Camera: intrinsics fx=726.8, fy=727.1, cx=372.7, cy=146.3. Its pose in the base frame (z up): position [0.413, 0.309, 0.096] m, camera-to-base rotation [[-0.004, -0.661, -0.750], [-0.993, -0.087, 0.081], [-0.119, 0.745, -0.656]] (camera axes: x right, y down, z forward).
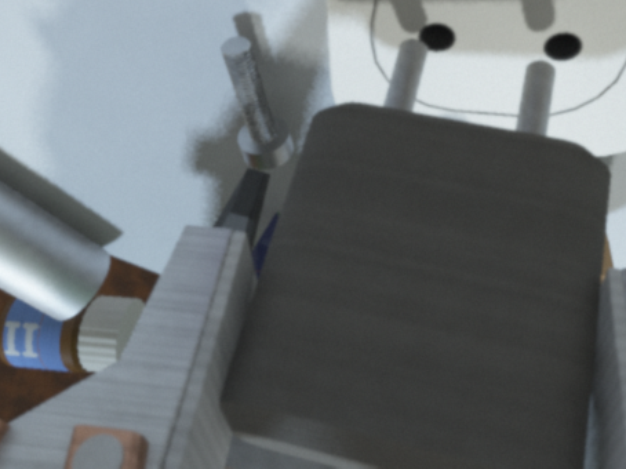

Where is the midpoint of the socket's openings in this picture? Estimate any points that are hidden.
(499, 42)
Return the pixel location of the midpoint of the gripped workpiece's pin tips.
(477, 56)
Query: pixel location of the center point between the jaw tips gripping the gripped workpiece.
(420, 287)
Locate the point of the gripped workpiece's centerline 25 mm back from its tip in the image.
(445, 205)
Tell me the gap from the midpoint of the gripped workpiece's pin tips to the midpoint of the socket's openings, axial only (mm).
3.7
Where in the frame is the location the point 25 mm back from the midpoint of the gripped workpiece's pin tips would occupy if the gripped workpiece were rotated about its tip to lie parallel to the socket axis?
(472, 187)
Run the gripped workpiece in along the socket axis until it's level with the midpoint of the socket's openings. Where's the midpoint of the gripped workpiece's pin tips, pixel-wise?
(477, 40)
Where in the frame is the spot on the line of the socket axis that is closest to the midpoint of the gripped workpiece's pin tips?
(499, 58)
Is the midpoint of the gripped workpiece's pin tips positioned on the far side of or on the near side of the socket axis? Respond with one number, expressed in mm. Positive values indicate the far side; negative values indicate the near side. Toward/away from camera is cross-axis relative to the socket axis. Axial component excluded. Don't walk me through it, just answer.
-0.4
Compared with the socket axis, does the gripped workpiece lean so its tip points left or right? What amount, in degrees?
8° right
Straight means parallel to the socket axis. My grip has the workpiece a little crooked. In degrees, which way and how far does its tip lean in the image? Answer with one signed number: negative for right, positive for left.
-8°
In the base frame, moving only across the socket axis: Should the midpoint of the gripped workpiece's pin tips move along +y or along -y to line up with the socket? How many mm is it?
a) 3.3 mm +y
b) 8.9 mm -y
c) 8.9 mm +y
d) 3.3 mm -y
d
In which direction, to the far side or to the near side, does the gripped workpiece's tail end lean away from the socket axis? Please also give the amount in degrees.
11° to the far side
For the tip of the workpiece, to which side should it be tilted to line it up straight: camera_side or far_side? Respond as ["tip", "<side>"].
["tip", "far_side"]
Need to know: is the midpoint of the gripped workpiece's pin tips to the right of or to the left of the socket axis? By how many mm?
3.3 mm left
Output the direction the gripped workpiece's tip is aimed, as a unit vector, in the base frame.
[0.20, -0.12, -0.97]
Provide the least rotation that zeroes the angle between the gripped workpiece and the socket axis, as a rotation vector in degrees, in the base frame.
[7, 12, 0]
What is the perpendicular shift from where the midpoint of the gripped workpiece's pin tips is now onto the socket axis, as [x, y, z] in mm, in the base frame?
[-0.1, -3.3, 0.0]
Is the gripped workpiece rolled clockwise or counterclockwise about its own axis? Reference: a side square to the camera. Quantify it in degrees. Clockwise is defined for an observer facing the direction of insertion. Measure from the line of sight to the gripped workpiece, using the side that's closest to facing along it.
2° counterclockwise
